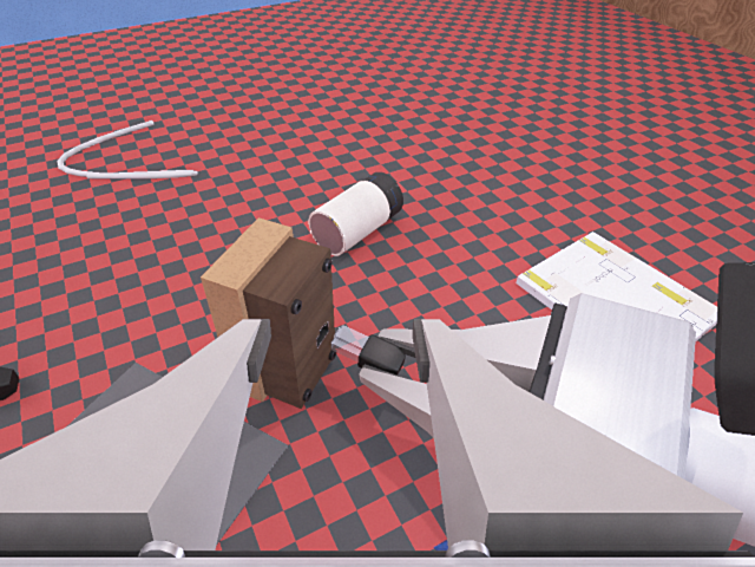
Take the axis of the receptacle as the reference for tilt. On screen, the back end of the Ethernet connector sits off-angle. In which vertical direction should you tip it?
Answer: Up
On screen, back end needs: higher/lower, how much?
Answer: Higher, 5°
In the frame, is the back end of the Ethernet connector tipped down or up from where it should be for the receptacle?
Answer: down
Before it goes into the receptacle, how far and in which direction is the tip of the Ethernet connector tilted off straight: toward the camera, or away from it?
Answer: 5° toward the camera
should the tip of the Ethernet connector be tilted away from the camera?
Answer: yes
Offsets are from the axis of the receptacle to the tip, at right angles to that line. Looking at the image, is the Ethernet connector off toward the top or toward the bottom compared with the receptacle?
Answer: It's off toward the top of the image.
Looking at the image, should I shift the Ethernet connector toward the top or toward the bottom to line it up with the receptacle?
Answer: Shift it toward the bottom of the image.
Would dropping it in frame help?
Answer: Yes
